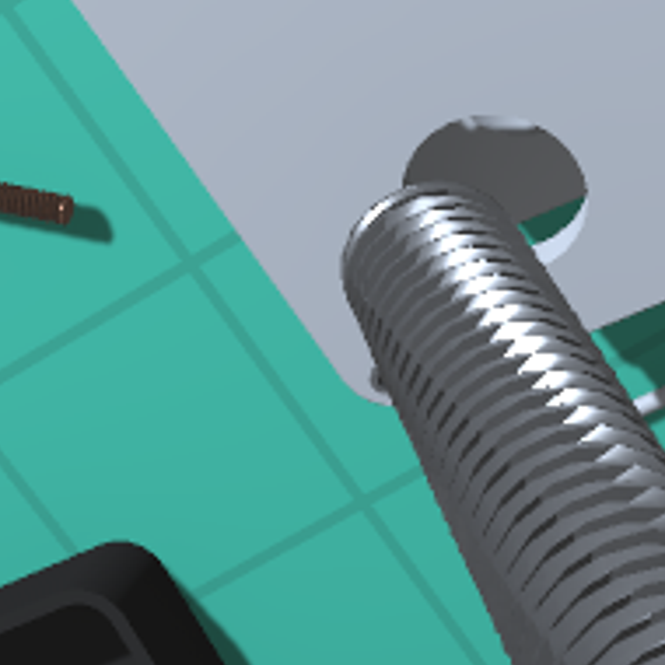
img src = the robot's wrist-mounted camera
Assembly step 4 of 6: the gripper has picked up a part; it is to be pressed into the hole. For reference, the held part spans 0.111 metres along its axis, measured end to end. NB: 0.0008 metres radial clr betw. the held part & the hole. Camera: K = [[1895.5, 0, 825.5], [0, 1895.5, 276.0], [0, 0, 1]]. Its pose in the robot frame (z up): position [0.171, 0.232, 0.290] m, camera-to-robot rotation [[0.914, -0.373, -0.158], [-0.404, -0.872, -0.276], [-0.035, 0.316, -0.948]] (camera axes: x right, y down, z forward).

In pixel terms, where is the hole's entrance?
(495, 196)
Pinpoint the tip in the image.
(430, 260)
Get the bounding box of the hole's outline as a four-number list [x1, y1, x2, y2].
[403, 114, 587, 274]
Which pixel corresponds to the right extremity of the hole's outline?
(585, 214)
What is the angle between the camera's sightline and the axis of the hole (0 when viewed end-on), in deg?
29 degrees
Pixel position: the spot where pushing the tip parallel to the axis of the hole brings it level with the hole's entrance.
(448, 176)
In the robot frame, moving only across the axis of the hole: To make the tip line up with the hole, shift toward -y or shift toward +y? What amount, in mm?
-y, 4.6 mm
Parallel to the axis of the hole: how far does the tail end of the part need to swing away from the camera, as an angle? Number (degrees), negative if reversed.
7
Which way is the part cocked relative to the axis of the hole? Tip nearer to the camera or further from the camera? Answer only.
further
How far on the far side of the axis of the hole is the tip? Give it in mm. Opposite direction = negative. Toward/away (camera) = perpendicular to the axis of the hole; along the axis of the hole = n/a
-1.5
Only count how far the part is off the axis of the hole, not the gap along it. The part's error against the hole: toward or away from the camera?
Toward
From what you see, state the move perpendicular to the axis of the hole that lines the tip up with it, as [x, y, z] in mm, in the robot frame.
[3.5, -4.6, -1.2]
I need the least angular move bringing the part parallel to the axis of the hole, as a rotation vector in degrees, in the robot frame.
[-6, -19, -5]
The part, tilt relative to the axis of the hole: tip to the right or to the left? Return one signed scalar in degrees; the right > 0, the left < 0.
-19
